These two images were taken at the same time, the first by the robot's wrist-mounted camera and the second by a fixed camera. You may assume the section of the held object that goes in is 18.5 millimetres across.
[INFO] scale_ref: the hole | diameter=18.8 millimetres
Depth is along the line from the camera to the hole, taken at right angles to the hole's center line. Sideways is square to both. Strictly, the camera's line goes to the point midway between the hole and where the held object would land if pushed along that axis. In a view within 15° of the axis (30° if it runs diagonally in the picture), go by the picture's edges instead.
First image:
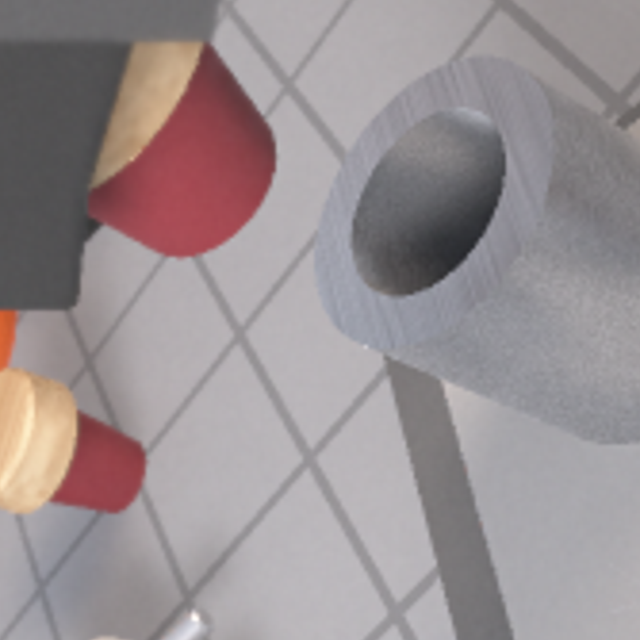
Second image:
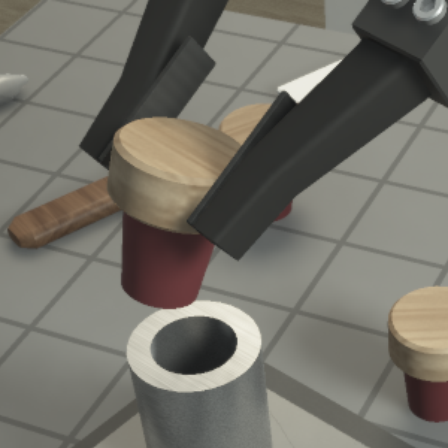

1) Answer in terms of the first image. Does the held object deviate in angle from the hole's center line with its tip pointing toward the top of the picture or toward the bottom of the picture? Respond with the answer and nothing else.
Down
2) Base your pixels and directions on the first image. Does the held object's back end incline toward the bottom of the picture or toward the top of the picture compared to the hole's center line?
Up
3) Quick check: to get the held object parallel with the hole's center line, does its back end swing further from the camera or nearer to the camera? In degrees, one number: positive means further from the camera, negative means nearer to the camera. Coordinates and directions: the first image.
15
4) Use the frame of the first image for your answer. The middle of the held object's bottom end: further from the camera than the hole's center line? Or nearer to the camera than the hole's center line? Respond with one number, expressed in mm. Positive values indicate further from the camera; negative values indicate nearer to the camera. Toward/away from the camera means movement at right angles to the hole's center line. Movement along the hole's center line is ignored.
3
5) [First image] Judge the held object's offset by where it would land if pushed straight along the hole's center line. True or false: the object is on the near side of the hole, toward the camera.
False
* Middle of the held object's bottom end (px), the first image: [201, 180]
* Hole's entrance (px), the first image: [424, 202]
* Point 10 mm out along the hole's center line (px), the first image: [348, 163]
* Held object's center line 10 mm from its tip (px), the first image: [140, 126]
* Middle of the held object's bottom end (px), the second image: [159, 287]
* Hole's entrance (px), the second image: [193, 344]
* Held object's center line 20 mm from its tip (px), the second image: [175, 198]
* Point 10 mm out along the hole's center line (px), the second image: [188, 309]
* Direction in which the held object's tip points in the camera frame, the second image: [-0.24, 0.77, 0.59]
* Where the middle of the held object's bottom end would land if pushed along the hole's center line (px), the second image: [173, 366]
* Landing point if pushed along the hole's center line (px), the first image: [369, 260]
